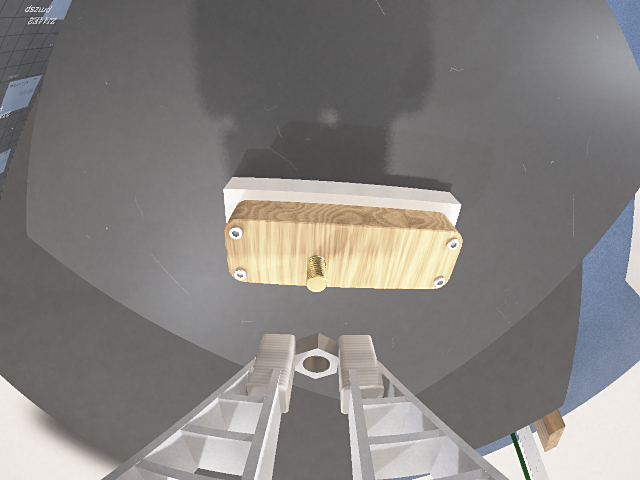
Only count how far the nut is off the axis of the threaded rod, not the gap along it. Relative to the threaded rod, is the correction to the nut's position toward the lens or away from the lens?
Toward the lens

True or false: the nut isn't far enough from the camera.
False

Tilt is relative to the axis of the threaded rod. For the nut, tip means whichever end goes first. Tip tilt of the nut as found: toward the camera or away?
As found, the tip is tilted 6.1° away from the camera.
